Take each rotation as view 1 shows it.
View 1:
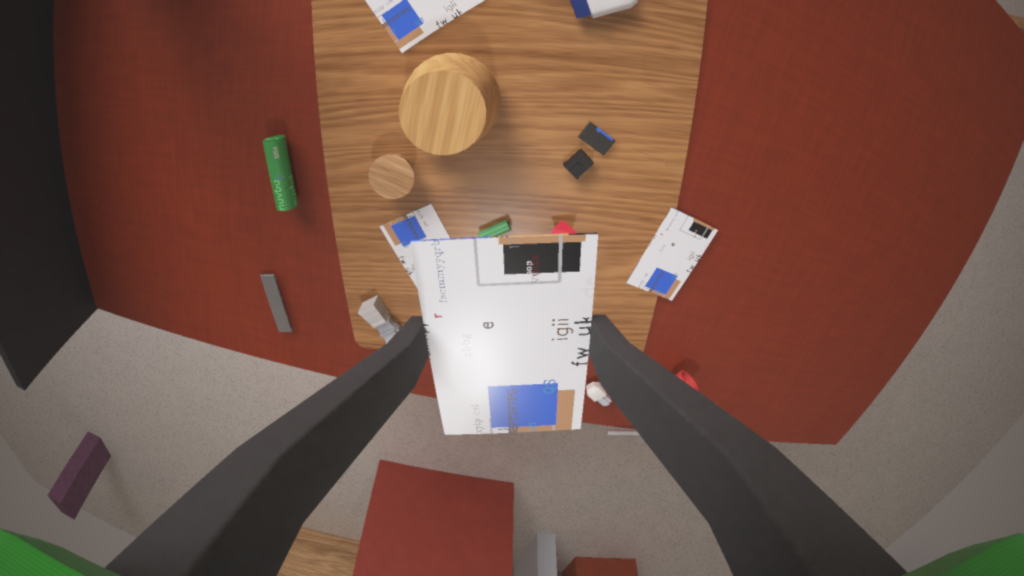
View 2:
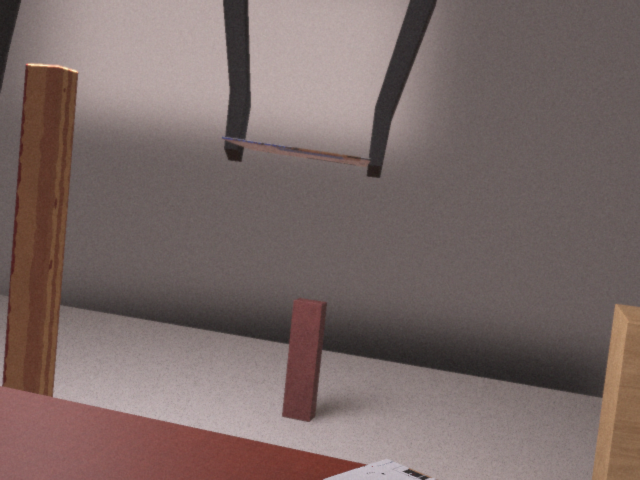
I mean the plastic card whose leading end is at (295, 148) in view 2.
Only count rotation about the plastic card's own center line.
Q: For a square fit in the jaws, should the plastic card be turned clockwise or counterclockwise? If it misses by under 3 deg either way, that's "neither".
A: neither

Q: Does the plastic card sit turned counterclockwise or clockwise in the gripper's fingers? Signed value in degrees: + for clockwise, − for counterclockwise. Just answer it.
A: -1.8
